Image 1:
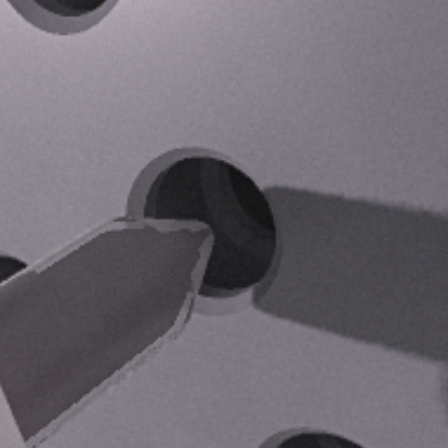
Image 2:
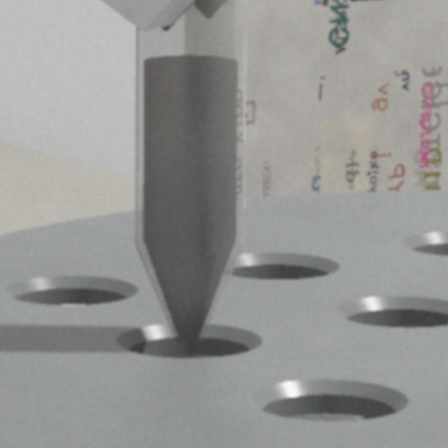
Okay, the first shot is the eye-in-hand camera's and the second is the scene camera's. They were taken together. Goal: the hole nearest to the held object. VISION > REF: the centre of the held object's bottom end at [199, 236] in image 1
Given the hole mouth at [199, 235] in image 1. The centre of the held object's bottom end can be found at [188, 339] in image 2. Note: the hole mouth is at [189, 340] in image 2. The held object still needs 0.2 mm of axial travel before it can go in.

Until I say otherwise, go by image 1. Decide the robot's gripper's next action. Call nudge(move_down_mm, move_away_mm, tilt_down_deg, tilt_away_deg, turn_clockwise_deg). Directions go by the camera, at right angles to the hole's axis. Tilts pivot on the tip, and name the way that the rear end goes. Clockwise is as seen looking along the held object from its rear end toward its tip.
nudge(-0.2, 0.0, 0, 0, 0)

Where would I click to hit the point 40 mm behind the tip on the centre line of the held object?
[27, 358]

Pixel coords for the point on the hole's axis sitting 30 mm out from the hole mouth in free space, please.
[75, 322]

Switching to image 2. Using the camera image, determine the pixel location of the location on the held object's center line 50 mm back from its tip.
[190, 59]

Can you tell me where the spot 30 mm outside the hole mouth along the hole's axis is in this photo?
[190, 173]

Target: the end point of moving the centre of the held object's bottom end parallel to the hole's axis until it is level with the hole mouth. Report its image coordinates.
[188, 340]

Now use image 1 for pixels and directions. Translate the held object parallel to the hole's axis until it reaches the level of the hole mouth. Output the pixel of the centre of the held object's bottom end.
[200, 236]
